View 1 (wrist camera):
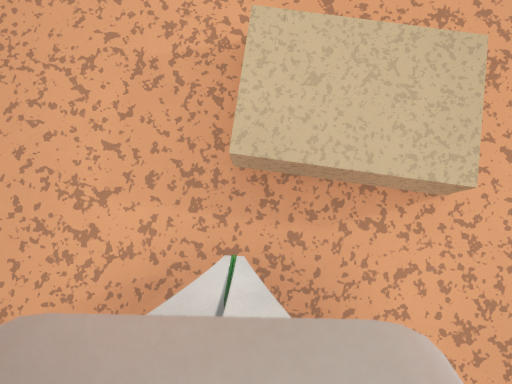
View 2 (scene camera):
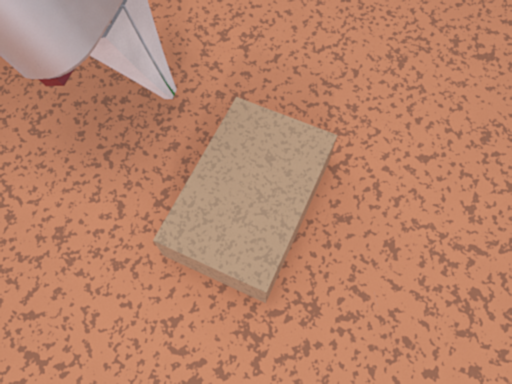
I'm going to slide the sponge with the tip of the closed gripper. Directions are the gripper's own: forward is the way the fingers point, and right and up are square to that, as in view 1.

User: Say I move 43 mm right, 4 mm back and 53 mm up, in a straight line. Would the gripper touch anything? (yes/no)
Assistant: no

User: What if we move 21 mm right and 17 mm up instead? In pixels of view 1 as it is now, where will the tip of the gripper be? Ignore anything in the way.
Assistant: (288, 221)

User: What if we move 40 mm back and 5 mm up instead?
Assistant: (225, 304)

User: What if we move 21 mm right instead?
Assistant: (287, 261)

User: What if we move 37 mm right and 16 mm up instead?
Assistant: (328, 226)

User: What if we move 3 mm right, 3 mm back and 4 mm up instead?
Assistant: (242, 255)
